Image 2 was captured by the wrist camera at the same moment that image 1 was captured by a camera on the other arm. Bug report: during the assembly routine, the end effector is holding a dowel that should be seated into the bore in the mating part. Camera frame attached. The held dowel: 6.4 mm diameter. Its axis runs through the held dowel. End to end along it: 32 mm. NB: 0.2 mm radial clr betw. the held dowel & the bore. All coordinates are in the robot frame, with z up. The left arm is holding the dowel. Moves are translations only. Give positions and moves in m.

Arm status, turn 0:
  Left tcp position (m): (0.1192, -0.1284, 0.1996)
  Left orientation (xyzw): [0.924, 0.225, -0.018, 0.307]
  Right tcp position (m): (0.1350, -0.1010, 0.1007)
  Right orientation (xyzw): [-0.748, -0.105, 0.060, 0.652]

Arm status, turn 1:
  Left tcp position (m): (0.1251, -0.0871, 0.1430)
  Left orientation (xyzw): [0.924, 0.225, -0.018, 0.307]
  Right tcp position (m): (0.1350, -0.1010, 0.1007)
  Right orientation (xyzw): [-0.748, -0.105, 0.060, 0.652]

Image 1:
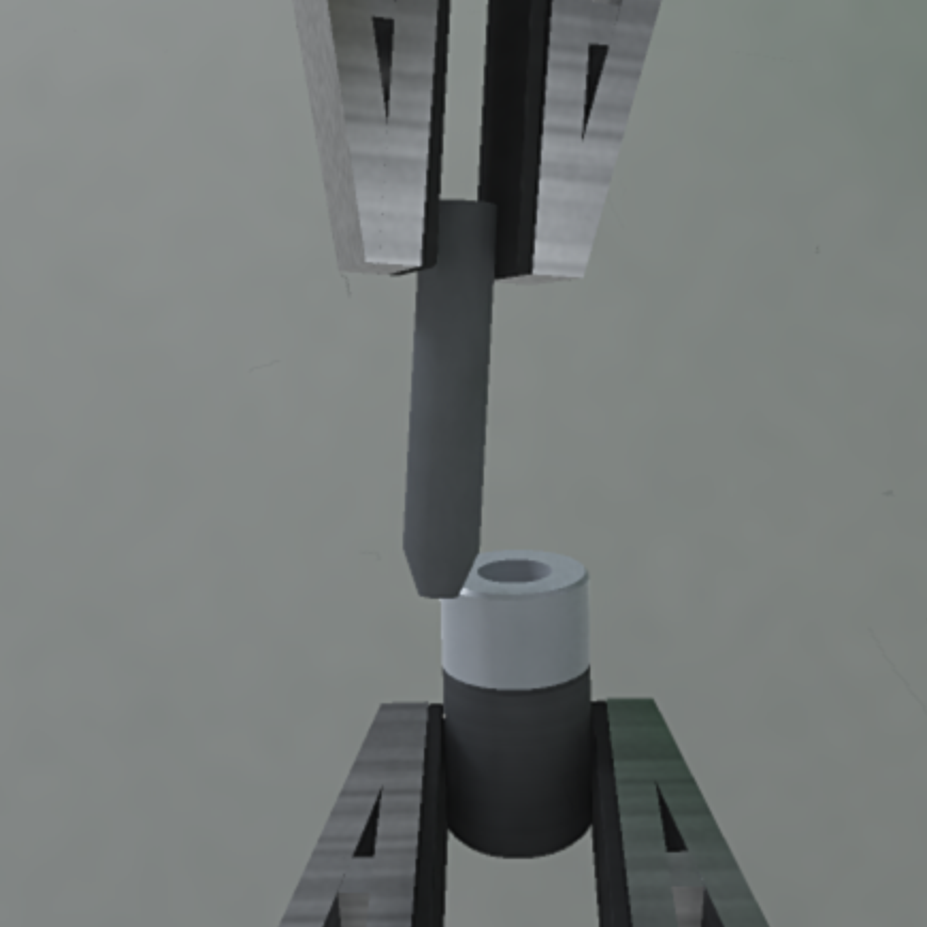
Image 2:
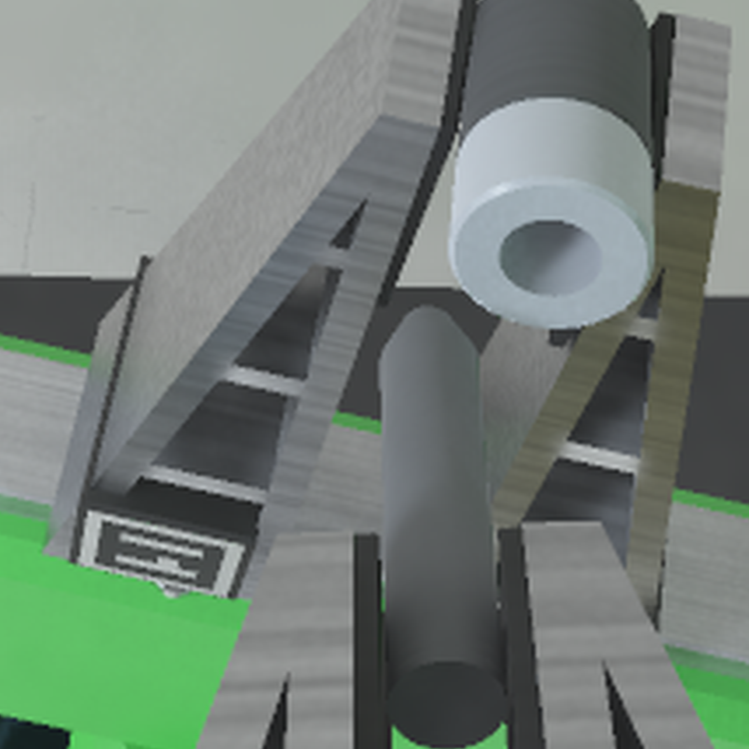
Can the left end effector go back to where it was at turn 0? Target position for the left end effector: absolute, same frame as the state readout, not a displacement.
(0.1192, -0.1284, 0.1996)
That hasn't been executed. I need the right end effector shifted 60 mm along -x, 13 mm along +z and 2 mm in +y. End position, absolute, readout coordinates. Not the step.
(0.0750, -0.0990, 0.1137)
